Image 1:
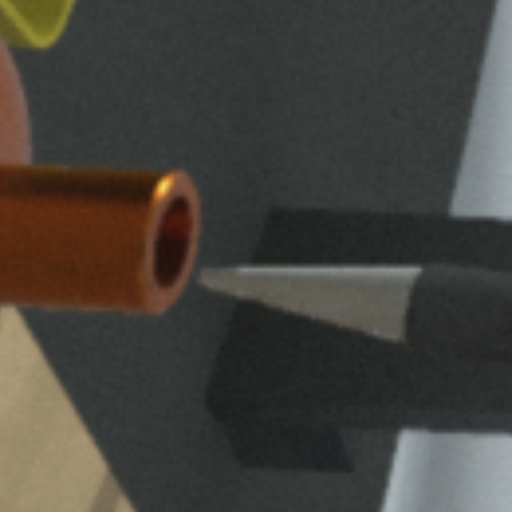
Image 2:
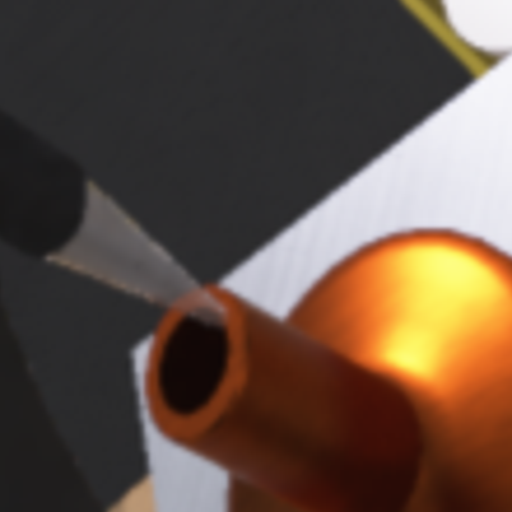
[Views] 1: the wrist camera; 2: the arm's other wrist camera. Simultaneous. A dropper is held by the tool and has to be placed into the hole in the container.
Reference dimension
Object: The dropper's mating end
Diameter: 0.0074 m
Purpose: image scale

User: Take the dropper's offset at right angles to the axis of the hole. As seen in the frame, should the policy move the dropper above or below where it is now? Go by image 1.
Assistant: Above

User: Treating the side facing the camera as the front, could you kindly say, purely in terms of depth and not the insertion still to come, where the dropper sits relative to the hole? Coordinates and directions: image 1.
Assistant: Behind it

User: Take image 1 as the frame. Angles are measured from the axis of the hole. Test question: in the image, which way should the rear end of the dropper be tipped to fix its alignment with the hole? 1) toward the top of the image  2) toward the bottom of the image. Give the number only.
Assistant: 1

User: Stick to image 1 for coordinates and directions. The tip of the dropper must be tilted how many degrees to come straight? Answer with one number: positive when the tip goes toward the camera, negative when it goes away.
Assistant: -3°

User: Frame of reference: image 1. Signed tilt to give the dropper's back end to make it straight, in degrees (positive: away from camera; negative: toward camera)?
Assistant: -3°

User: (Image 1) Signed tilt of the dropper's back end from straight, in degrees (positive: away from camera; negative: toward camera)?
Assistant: +3°
